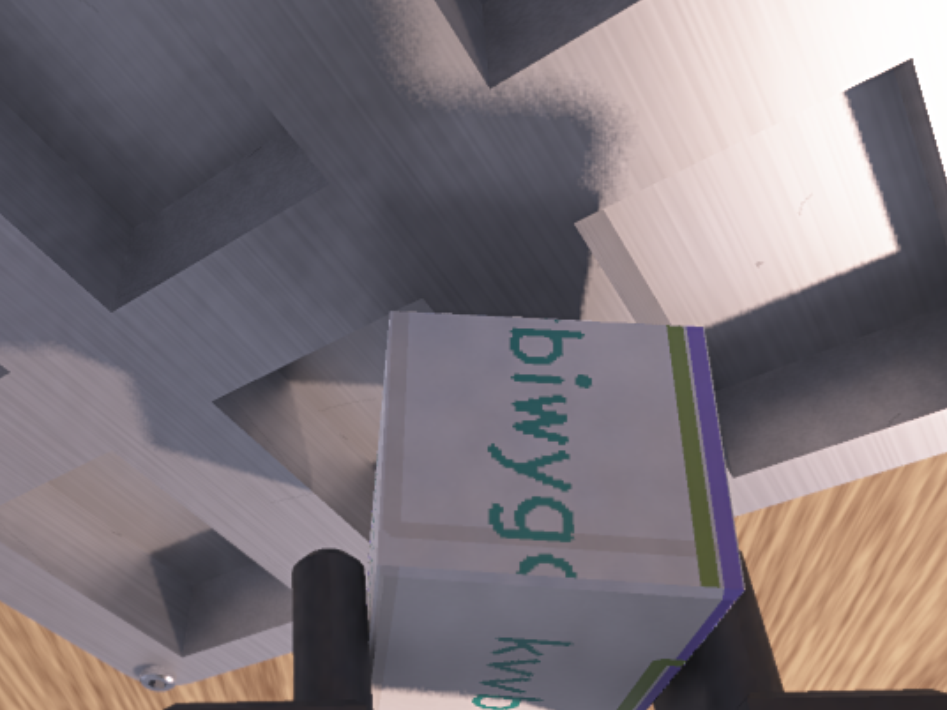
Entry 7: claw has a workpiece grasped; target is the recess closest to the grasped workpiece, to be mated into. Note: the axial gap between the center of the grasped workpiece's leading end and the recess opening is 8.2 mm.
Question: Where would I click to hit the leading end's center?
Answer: [506, 452]
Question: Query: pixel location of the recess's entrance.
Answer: [417, 464]
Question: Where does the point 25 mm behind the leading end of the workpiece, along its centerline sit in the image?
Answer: [510, 656]
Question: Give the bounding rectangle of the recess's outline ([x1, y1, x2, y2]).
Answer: [211, 297, 603, 582]
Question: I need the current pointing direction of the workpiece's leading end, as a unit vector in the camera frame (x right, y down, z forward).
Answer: [0.09, -0.86, 0.51]
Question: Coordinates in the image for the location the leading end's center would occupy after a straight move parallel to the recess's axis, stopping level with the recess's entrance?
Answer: [501, 399]
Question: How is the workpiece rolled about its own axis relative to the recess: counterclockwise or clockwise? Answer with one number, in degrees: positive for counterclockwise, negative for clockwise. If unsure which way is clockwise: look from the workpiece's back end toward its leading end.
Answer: -36
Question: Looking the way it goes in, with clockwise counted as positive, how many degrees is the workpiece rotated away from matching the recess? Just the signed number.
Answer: +36
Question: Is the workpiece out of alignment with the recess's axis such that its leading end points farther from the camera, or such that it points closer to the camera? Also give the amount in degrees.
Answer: closer, 6°
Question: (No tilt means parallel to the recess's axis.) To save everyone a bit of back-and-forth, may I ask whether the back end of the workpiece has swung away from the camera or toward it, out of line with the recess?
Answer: Away
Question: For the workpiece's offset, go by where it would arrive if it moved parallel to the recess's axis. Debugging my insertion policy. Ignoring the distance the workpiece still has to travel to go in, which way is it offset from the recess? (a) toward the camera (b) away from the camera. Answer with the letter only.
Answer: a
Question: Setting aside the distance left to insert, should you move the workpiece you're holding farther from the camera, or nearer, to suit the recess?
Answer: Farther
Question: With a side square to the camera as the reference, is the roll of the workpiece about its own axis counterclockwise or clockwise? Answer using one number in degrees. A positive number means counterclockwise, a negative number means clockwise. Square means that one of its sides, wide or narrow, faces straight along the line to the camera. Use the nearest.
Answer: -10
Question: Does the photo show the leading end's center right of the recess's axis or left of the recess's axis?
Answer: right
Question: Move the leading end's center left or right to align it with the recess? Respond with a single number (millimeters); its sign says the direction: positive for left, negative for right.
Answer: 10.6
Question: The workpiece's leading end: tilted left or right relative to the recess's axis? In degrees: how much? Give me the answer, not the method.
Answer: right, 2°
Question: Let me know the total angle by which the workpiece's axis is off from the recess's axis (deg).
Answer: 6°
